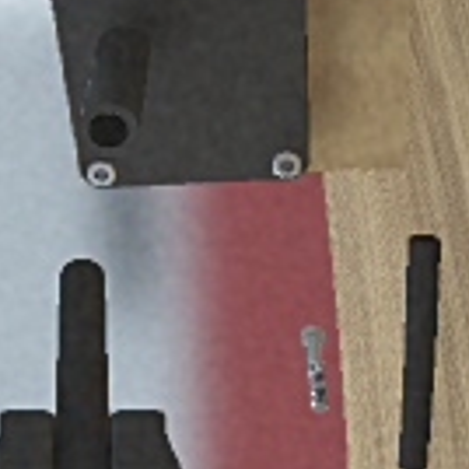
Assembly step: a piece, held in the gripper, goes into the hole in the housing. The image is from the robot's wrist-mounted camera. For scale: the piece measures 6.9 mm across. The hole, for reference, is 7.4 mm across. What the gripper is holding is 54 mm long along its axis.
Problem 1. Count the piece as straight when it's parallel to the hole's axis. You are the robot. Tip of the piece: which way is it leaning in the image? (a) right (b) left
b

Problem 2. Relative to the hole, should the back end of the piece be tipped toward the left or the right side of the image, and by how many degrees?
Toward the left side, 6 degrees

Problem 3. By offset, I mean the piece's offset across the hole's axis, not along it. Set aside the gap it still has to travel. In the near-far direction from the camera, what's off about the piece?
It's too far from the camera.

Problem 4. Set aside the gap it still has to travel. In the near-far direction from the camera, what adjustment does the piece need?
Move it nearer the camera.

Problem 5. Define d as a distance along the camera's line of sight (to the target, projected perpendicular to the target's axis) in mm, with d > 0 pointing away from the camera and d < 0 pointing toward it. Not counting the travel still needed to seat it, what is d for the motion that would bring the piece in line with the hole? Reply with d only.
-2.5

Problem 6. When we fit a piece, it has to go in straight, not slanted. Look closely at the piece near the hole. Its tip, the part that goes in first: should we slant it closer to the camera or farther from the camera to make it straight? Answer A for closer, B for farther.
A

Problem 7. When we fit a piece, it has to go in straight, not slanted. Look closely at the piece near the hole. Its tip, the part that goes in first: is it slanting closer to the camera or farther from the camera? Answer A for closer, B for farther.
B
